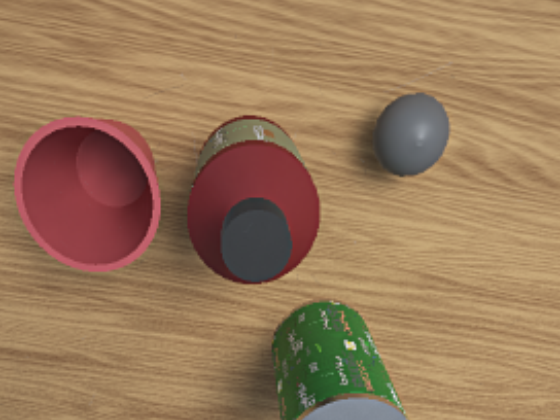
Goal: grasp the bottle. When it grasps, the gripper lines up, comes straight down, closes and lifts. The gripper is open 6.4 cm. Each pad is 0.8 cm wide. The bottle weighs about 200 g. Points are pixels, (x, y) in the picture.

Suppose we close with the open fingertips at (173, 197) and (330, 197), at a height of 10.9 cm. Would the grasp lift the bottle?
No.
